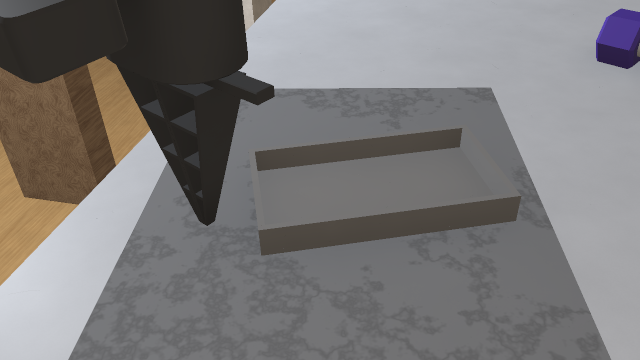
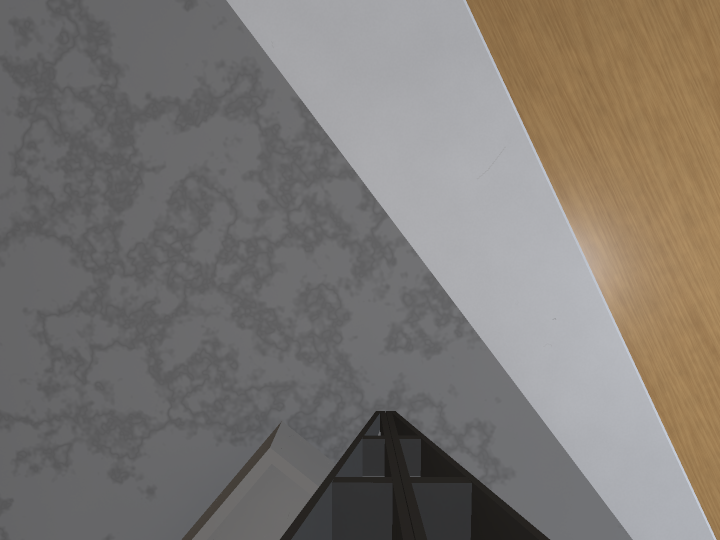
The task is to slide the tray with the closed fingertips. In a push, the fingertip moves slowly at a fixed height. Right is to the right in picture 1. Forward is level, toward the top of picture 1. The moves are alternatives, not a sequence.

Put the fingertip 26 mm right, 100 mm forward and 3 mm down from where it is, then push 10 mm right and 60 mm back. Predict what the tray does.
It slides, and turns counterclockwise by about 15° (seen from above).

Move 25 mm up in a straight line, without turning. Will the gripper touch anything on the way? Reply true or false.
false

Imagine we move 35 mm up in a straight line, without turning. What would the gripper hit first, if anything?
Nothing

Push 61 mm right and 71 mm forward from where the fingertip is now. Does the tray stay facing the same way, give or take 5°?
No.

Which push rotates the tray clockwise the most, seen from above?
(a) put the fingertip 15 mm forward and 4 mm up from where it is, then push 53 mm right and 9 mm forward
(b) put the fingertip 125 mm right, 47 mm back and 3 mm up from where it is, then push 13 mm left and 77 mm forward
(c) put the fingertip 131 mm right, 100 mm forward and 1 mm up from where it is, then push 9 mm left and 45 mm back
(c)
